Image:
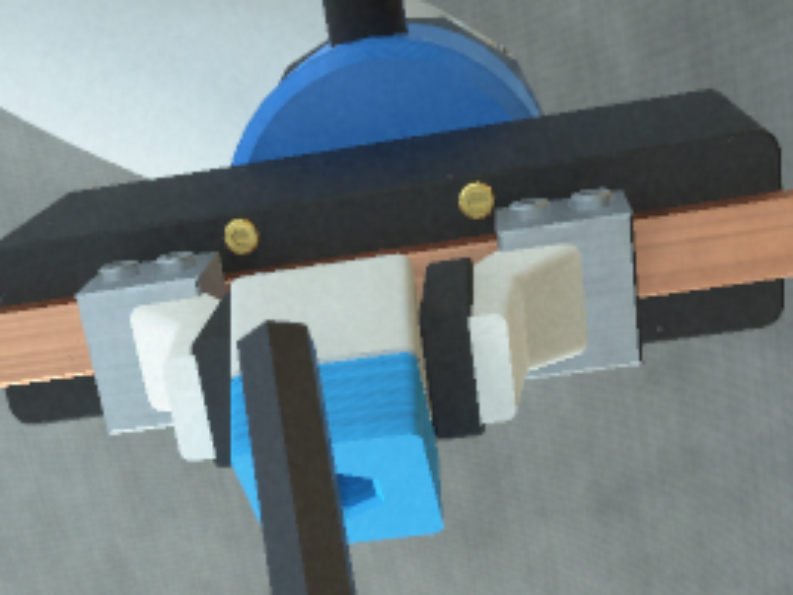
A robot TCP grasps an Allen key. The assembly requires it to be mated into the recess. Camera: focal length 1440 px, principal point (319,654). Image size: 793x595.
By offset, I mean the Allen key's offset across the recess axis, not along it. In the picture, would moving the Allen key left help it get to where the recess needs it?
No
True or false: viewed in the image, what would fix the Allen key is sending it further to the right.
True
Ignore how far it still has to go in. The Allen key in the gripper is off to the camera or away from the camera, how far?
To the camera, 29.9 mm.
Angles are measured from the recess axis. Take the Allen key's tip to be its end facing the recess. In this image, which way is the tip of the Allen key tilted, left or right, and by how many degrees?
Left, 6.4 degrees
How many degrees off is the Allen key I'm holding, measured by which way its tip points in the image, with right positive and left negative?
-6.4°
